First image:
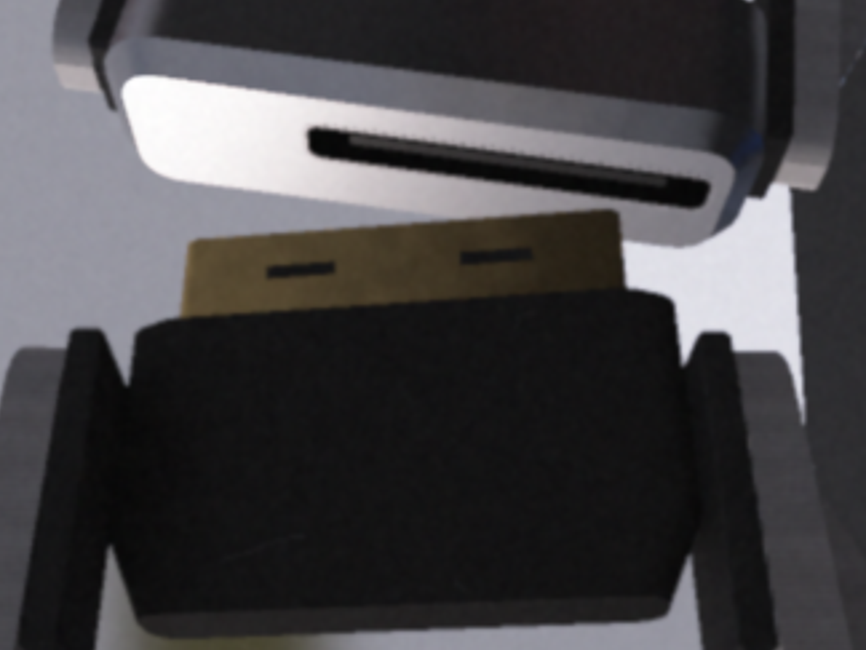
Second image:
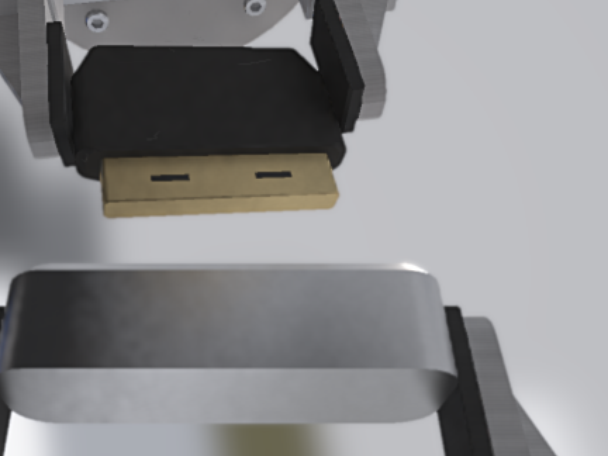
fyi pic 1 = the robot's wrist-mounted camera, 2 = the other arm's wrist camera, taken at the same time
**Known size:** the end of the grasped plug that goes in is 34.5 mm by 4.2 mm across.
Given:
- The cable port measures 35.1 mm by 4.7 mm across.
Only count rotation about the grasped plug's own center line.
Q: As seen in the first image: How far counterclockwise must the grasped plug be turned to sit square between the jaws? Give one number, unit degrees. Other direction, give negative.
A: -8

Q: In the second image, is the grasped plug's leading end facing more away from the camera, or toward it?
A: toward

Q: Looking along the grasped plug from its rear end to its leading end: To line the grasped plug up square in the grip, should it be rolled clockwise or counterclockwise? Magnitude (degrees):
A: clockwise, 8°

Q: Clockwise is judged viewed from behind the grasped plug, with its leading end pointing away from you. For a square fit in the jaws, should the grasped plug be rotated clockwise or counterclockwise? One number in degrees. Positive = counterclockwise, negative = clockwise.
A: -8

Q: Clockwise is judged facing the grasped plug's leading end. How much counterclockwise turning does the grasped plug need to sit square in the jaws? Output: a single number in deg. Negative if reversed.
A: 8
